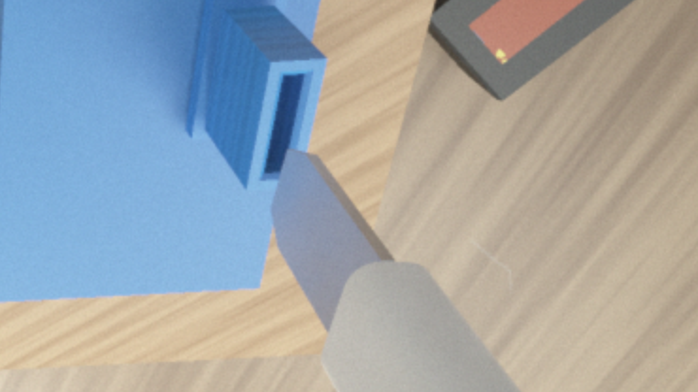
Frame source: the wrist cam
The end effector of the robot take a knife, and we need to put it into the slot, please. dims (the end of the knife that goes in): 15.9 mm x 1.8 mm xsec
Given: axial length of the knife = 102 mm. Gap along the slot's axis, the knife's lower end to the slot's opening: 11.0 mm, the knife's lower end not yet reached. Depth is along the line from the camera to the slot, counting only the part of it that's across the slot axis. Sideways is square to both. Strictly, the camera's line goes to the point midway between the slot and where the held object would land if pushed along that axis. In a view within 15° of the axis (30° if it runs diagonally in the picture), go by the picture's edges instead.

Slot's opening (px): (285,127)
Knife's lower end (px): (281,179)
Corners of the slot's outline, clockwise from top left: (285,77), (307,75), (286,174), (265,175)
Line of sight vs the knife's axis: 32°
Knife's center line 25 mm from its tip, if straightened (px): (343,261)
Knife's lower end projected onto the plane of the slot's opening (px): (258,148)
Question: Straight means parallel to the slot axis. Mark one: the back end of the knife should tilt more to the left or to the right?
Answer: right
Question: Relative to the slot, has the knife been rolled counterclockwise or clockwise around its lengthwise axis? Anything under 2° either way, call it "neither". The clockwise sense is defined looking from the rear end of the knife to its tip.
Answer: Clockwise
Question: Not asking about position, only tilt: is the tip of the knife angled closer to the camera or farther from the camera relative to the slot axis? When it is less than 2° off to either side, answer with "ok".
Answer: Farther
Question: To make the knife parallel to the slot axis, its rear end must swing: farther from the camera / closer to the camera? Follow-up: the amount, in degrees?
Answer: 3° farther
